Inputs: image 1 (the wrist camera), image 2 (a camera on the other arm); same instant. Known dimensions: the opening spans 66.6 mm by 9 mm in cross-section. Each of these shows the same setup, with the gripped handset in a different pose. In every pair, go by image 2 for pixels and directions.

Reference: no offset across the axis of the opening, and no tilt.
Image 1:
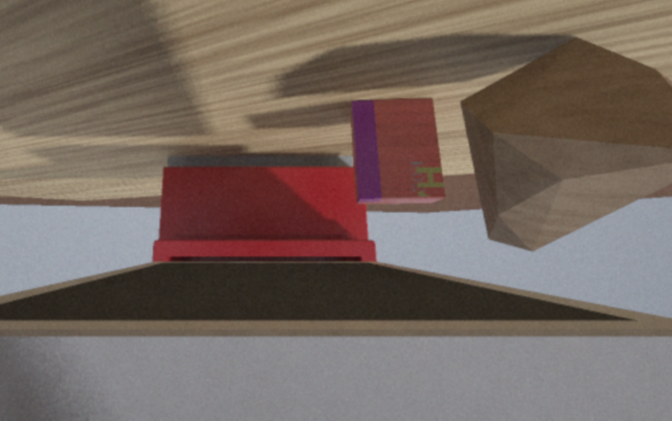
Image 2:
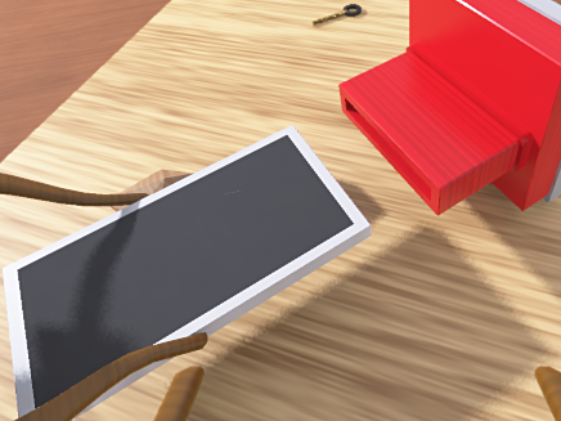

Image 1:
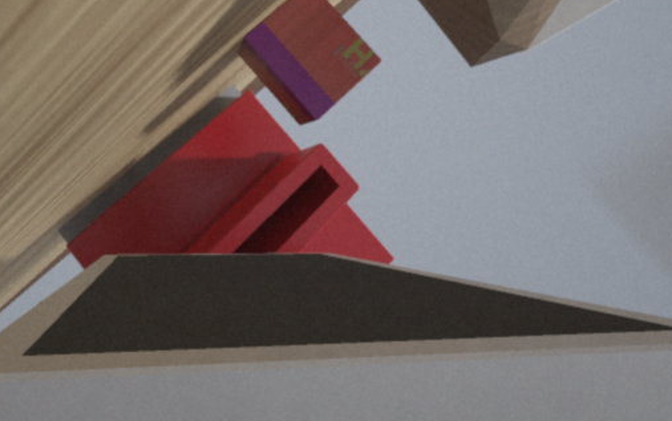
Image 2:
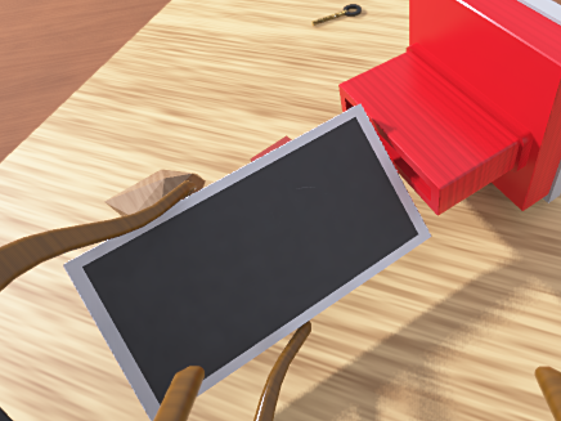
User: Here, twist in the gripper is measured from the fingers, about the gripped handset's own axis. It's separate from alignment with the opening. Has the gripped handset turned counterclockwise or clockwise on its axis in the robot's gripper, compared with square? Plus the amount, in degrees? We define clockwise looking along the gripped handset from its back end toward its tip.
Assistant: 0 deg
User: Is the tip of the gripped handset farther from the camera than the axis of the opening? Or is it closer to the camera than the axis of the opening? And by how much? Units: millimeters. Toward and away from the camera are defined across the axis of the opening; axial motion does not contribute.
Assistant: closer, 3 mm
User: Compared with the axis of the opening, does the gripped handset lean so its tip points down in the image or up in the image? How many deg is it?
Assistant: up, 1 deg
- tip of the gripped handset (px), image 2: (393, 170)
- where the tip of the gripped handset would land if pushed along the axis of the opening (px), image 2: (398, 167)

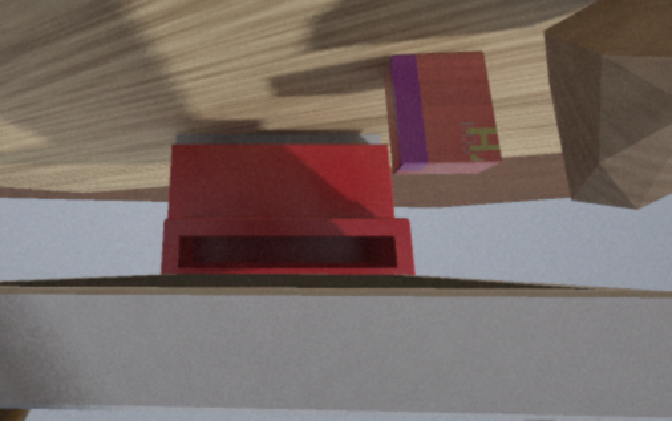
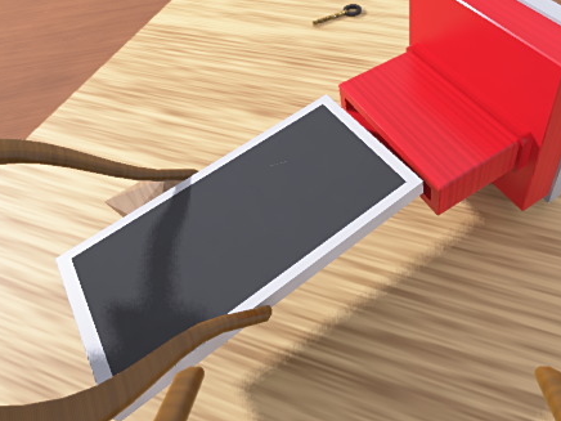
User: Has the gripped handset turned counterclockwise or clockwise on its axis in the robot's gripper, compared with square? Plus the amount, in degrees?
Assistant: 0 deg
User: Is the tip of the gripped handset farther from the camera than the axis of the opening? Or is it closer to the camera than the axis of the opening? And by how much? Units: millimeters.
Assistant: closer, 8 mm
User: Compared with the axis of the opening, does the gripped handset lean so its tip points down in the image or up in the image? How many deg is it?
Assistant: up, 5 deg
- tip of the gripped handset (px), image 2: (371, 139)
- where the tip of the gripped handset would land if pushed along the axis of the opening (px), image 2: (384, 132)
